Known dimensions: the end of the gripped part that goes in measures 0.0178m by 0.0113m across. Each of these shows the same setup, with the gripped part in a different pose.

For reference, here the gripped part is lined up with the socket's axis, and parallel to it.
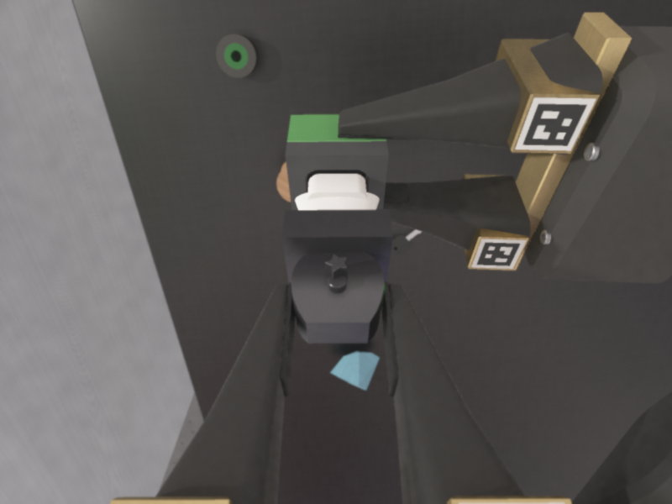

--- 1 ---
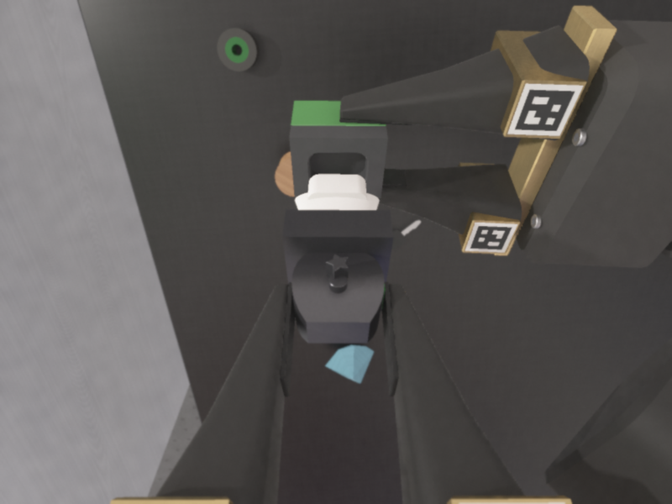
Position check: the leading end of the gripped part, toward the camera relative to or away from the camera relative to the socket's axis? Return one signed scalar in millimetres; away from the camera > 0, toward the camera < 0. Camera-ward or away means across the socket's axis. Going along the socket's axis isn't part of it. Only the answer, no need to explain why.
0
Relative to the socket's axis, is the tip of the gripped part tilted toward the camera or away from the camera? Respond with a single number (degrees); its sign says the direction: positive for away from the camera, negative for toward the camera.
0
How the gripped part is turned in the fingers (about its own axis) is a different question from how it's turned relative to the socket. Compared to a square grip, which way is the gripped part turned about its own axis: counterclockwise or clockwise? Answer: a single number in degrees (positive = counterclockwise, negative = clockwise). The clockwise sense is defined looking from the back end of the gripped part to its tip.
-1
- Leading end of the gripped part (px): (337, 188)

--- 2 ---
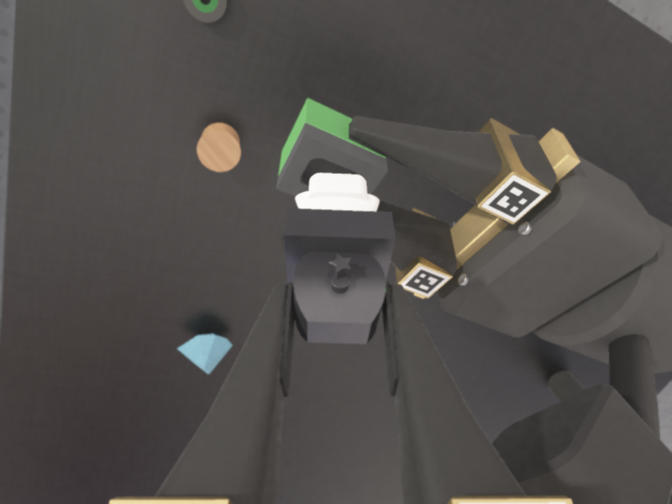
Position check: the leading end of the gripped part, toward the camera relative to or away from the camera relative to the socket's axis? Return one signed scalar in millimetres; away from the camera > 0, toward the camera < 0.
-5
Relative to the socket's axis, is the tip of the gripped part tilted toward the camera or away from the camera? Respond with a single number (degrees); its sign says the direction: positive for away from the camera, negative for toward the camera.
0
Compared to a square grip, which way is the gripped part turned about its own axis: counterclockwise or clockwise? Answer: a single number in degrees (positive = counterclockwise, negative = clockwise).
-4
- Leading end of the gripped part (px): (337, 187)

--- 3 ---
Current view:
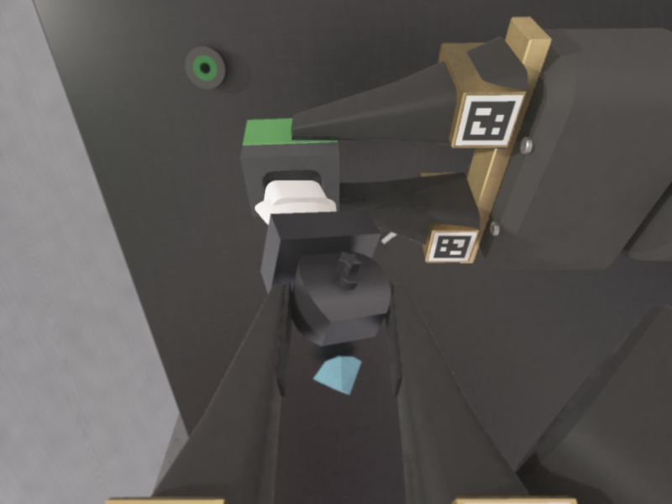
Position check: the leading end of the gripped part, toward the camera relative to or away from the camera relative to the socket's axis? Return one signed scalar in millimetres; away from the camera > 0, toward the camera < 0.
-2
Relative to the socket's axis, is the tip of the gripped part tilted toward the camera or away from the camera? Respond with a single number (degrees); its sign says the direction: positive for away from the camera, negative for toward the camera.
2
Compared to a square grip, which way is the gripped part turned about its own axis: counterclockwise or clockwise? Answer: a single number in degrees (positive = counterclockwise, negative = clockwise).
-15
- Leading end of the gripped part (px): (291, 194)

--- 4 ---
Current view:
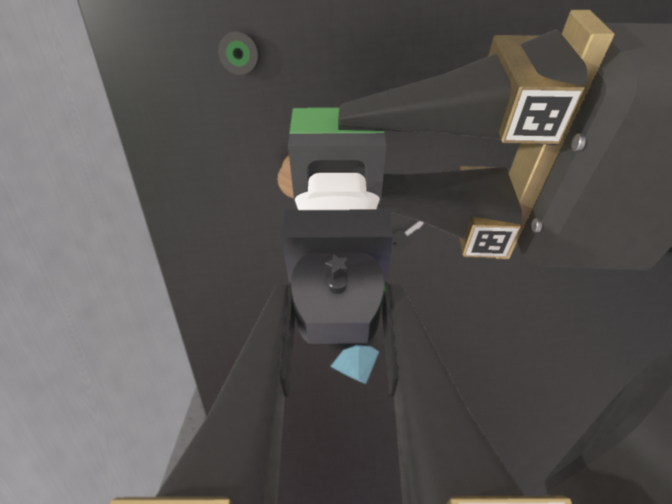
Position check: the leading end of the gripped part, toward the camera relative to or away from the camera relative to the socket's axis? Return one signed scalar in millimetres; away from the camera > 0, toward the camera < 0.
-2
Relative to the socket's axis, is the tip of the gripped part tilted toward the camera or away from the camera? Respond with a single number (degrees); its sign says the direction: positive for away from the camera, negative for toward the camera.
0
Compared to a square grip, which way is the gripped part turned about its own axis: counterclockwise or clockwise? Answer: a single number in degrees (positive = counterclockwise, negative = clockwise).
0
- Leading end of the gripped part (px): (337, 186)

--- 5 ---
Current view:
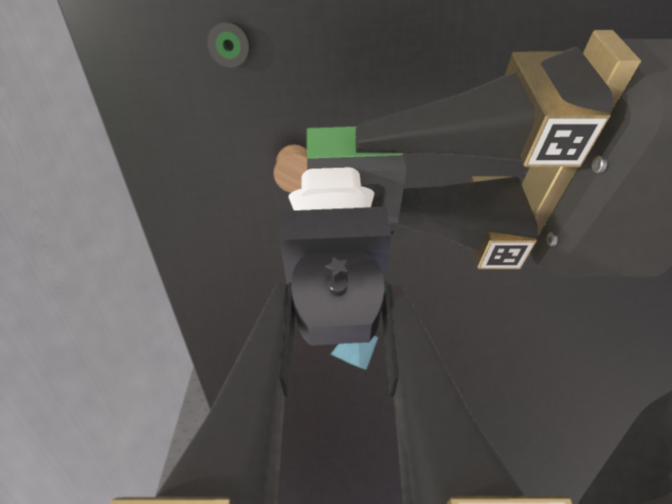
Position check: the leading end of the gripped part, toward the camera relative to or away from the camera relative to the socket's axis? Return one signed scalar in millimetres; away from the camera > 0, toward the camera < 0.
-9
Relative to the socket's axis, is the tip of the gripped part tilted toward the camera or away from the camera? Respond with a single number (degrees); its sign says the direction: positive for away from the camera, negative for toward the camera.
0
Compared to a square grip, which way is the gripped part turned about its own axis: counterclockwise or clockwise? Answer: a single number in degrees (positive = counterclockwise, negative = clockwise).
0
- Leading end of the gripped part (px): (330, 181)

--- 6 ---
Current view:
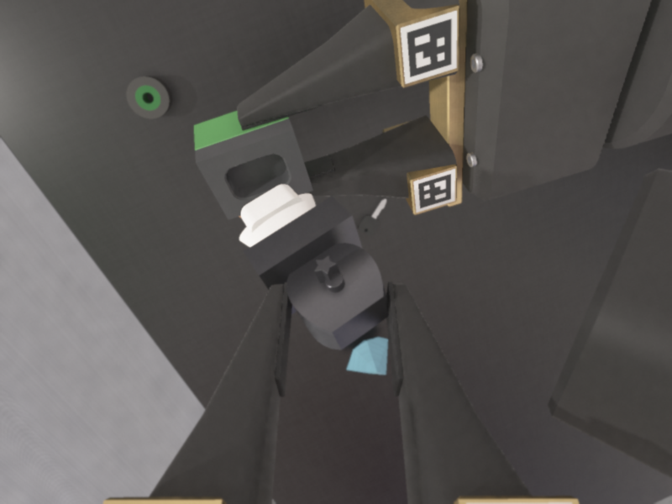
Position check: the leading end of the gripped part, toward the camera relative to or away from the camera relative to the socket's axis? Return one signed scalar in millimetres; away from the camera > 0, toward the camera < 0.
5
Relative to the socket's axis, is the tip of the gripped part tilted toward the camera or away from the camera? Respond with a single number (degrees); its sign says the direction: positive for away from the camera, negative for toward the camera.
2
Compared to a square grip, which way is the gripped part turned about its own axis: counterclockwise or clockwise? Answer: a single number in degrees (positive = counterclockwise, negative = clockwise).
16
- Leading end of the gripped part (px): (268, 207)

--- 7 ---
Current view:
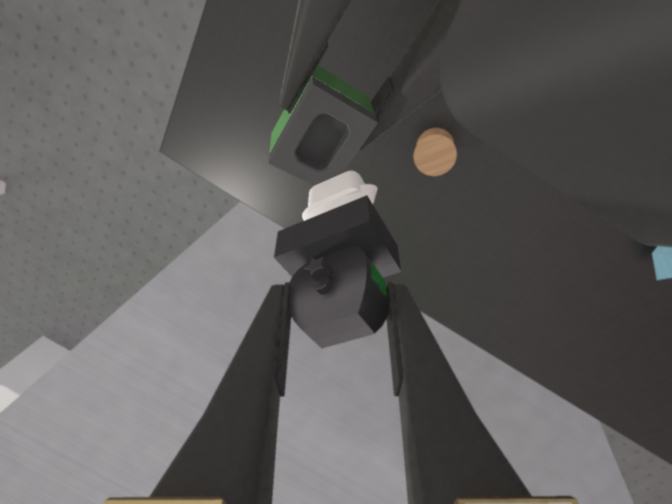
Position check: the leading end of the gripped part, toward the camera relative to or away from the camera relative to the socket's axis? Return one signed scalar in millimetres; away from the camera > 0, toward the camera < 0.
9
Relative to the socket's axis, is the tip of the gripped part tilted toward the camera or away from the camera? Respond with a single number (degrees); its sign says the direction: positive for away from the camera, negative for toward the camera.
-4
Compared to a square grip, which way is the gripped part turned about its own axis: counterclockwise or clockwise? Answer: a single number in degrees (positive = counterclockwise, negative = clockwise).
28
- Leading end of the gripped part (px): (338, 190)
